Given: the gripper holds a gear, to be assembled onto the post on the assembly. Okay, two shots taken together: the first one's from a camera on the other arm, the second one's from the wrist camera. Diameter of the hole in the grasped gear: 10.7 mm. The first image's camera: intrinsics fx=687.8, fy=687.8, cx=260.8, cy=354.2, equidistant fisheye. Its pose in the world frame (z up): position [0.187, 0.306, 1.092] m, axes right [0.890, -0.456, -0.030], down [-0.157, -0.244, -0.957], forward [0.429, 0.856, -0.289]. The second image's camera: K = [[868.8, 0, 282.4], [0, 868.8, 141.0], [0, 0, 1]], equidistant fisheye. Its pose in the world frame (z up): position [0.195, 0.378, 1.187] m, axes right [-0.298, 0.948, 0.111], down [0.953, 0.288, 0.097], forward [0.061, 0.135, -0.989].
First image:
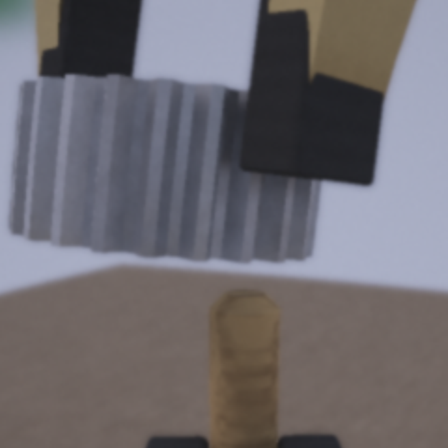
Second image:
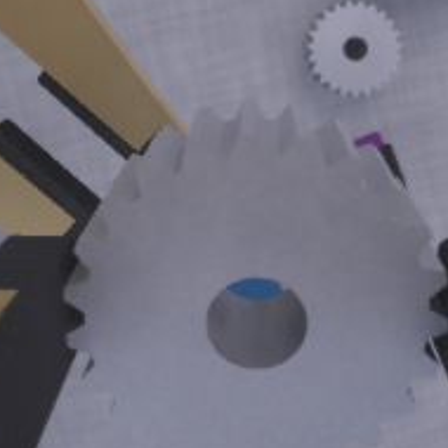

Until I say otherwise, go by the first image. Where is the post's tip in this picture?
[245, 293]

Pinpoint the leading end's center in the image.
[160, 237]

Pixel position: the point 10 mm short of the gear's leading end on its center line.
[168, 163]

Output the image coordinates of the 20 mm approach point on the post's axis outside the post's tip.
[247, 141]

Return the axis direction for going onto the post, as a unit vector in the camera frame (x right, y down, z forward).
[-0.02, 0.96, 0.27]

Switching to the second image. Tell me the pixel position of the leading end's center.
[256, 261]

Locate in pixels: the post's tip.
[185, 297]

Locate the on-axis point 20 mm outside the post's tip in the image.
[182, 353]

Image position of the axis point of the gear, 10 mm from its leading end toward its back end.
[256, 291]

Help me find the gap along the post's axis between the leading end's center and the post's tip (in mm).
7.1

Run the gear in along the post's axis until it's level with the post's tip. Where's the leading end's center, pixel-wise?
[253, 246]

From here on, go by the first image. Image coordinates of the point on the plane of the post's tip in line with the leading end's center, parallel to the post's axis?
[161, 289]

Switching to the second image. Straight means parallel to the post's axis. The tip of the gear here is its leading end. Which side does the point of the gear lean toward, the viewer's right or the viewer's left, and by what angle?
The viewer's right, 4.0°

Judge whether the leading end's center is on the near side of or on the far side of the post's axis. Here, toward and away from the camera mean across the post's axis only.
near side

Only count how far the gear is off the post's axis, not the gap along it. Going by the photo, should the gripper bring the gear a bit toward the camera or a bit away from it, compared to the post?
A bit away from the camera, 6.4 mm.

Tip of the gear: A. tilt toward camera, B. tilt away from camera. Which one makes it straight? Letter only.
B

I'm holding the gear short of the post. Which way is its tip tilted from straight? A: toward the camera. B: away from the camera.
A

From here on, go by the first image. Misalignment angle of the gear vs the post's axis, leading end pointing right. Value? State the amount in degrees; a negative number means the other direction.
-5.7

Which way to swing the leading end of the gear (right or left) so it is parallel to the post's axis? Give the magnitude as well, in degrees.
5.7° right

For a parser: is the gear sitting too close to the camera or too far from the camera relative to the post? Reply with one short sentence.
It is too far from the camera.

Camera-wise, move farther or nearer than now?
Nearer
